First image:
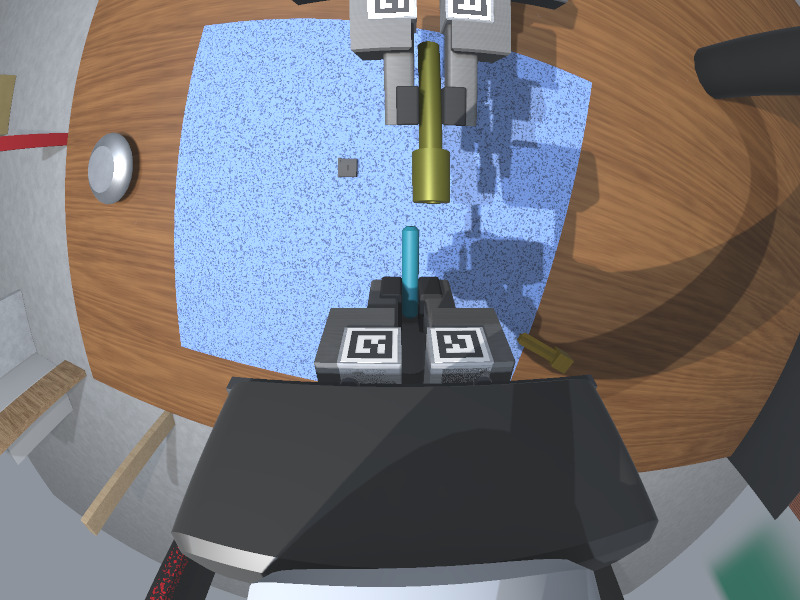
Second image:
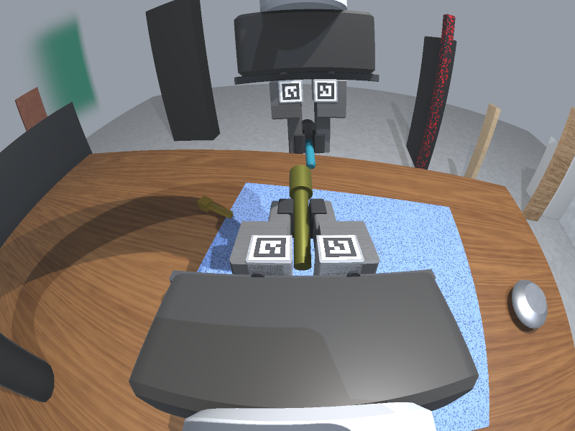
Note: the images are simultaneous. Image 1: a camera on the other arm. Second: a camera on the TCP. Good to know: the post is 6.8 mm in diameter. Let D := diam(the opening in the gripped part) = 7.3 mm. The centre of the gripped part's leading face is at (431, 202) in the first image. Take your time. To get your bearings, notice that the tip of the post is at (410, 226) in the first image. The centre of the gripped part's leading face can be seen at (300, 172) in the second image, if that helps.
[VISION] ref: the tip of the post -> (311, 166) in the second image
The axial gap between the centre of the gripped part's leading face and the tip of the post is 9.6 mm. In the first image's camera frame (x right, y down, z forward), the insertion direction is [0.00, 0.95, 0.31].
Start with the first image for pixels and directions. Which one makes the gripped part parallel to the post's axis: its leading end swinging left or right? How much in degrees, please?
0.5 degrees left
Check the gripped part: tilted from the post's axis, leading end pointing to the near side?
yes
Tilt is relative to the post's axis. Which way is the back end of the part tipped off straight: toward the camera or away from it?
The back end is tipped away from the camera.
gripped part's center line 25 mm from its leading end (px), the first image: (430, 140)
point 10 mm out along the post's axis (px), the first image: (410, 201)
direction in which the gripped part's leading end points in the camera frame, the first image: [0.00, 0.98, 0.21]
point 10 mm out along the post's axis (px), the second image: (311, 174)
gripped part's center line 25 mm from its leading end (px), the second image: (301, 200)
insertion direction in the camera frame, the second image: [0.03, -0.72, 0.69]
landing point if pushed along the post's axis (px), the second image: (300, 164)
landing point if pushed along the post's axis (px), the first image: (430, 226)
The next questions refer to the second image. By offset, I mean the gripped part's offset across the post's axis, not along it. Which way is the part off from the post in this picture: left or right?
left
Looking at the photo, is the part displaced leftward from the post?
Yes
